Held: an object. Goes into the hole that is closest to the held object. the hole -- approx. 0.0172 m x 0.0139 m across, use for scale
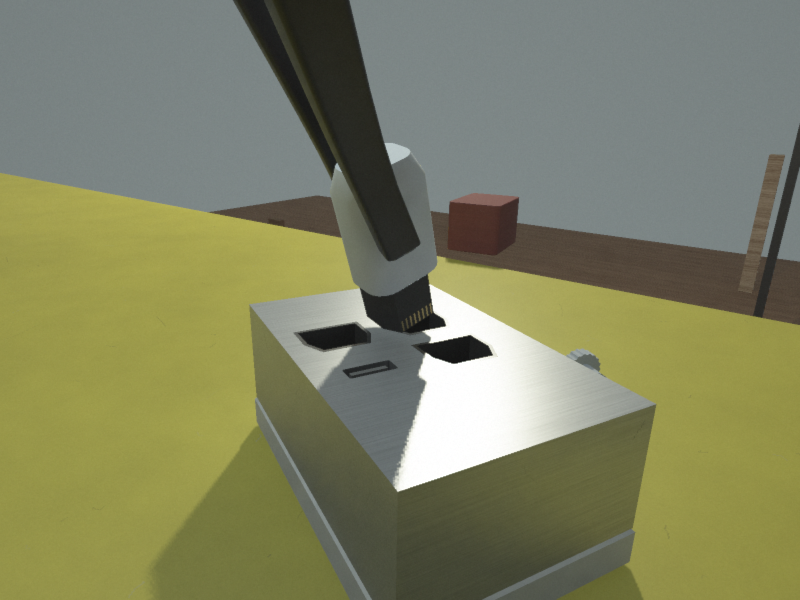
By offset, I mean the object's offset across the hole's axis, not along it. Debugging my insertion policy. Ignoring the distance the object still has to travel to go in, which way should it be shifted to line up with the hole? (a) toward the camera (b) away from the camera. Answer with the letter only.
b

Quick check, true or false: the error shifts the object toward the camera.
True

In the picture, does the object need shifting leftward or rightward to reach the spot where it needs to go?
It needs shifting rightward.

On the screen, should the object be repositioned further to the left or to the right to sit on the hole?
It should be repositioned further to the right.

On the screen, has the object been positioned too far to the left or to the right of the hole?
It has been positioned too far to the left.

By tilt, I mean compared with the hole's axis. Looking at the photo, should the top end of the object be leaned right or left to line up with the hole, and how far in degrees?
Right, 9°

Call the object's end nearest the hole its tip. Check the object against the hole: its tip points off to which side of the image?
Right

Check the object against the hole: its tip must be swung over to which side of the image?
Left

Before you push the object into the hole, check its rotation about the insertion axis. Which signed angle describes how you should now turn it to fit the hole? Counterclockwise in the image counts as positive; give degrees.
-9°

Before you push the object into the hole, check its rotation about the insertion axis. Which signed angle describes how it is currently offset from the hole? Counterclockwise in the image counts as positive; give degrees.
+9°

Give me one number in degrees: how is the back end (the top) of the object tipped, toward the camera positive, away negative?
+19°
